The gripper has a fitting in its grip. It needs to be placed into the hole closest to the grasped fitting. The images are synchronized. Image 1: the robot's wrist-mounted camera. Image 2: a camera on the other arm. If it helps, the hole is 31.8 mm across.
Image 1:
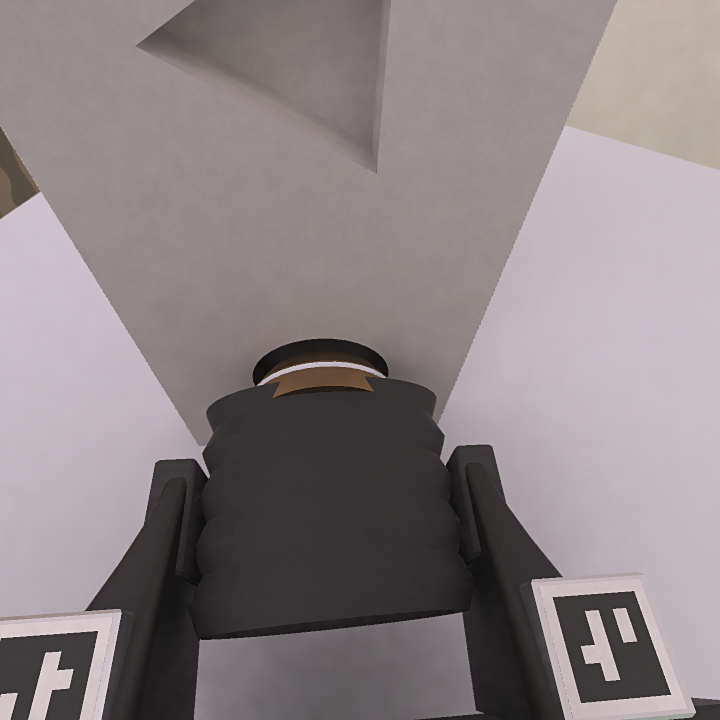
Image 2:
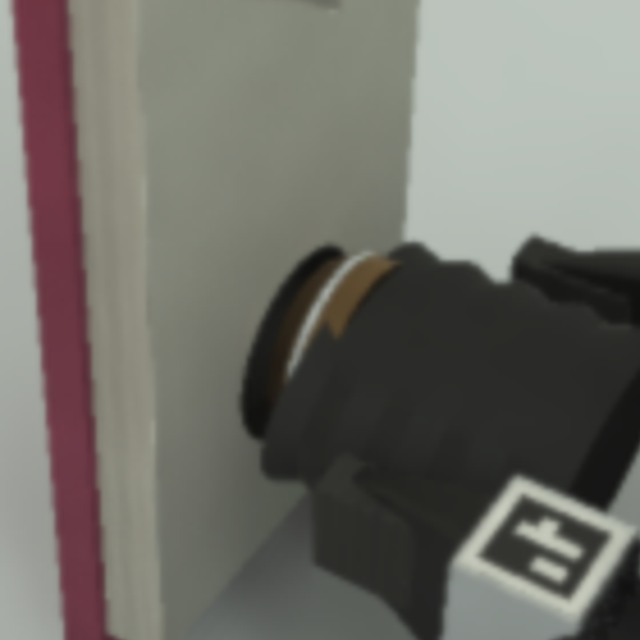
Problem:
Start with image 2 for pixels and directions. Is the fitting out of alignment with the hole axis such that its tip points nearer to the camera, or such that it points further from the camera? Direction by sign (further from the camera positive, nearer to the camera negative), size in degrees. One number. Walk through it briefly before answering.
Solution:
If it were straight, the fitting would be seen about 67° from end-on
It's seen about 68° from end-on
Its tail end leans 68 - 67 = 1° further from the camera, so its tip points nearer to the camera
Answer: -1

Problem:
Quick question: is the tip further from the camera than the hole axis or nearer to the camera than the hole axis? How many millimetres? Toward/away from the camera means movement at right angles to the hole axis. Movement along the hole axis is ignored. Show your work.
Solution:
Image 2: tip at (310,339), hole at (298,343)
Image 1: tip at (322,382), hole at (321,378)
Let g be the gap along the axis, d the offset away from image 2's camera, and s the offset downward in image 2
s ≈ -1.2 mm
In image 2 it looks 1.6 mm out along the axis: 0.92 g + 0.39 d = 1.6
In image 1 it looks 0.2 mm across the axis (right is positive): 0.7 d - 0.71 s = 0.2
Solving: g = 2.1 mm, d = -0.9 mm
Answer: nearer, 0.9 mm
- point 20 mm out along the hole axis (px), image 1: (324,458)
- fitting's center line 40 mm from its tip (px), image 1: (333,570)
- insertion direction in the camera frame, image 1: [-0.08, -0.83, 0.55]
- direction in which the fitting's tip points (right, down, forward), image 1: [-0.10, -0.84, 0.54]
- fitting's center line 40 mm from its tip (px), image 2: (552,440)
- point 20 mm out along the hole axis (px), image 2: (412,392)
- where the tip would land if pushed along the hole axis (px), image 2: (299,334)
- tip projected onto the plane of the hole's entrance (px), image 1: (322,374)
